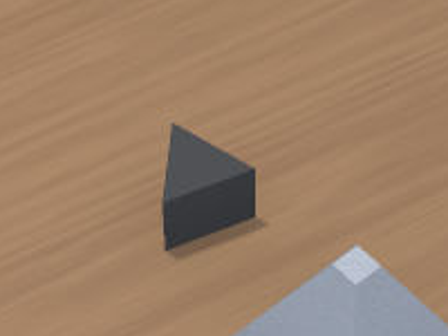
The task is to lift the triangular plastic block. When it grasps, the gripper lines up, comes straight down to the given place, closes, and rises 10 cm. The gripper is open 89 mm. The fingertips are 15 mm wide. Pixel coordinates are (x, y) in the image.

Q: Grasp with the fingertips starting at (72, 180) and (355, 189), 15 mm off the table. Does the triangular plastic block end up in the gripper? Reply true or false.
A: true
